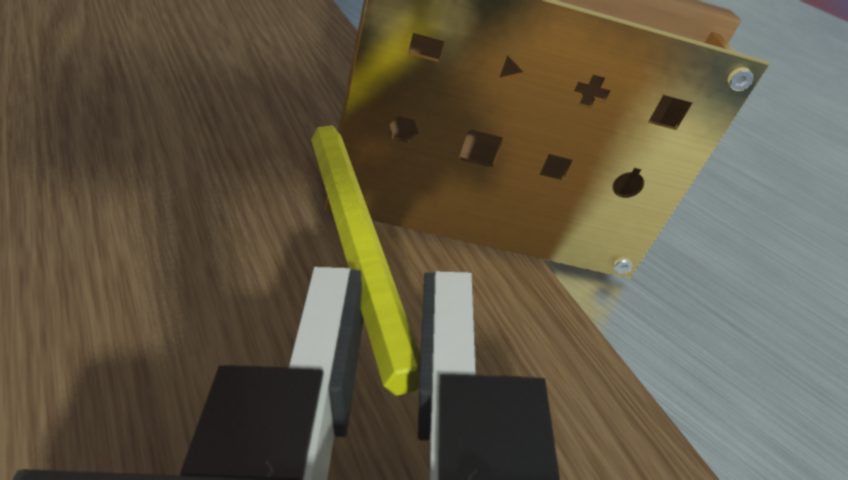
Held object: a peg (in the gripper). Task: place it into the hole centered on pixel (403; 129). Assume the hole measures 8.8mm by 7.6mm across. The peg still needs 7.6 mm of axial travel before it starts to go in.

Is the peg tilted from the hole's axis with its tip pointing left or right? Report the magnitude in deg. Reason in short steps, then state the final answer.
Tip at (325, 136)
50 mm back along its center line: (366, 259)
If it were straight, that would be at (288, 259)
The difference has a component of 75.9 px right
At about 4.84 px/mm, that's 75.9 / 4.84 = 15.7 mm
Its rear end leans asin(15.7 / 50) = 18° that way, so its tip points left
Answer: 18° left
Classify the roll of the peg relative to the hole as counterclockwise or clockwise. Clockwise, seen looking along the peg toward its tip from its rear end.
counterclockwise
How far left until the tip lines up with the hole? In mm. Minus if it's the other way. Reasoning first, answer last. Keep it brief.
Tip at (325, 136), hole at (403, 129)
Gap along the axis ≈ 7.6 mm
Pushed straight in, it lands at (330, 122)
Its miss has a component of 73.2 px left
Scale that way ≈ 3.62 px/mm
Offset = 73.2 / 3.62 = 20.2 mm
Answer: -20.2
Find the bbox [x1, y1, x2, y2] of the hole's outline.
[388, 116, 418, 142]
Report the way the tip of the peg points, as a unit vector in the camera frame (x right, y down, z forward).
[-0.28, -0.64, 0.72]
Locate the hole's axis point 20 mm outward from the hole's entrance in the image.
(398, 168)
